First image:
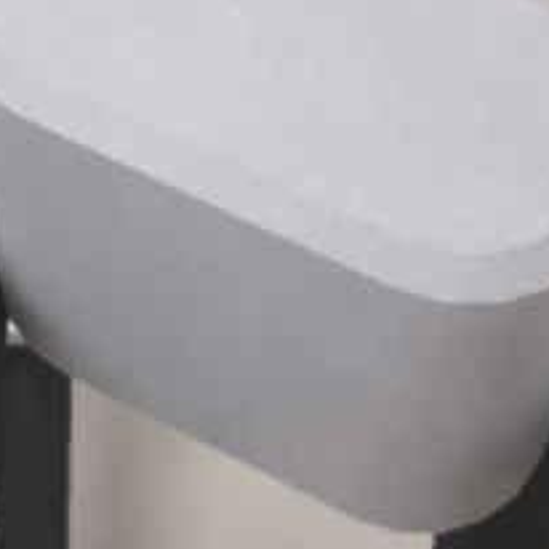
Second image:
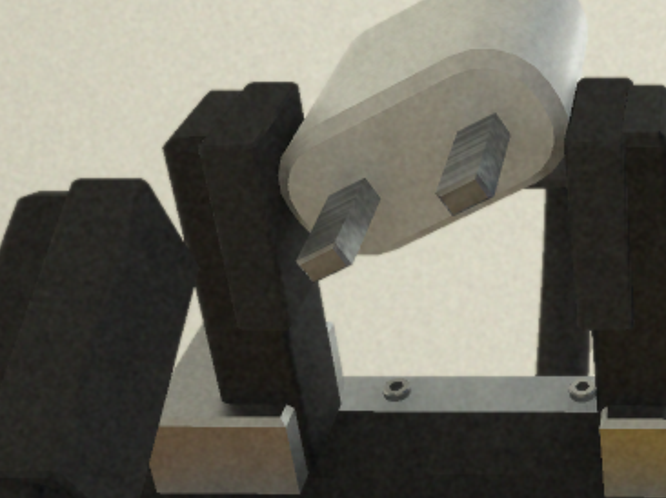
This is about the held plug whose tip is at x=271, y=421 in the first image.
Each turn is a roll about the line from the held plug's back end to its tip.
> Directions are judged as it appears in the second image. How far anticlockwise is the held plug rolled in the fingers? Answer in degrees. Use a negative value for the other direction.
27
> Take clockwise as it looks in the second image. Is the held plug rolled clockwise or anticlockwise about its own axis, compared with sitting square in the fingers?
anticlockwise
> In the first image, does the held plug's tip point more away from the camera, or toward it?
away
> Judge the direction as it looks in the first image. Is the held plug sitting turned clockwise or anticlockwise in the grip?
clockwise
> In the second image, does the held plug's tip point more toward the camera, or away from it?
toward
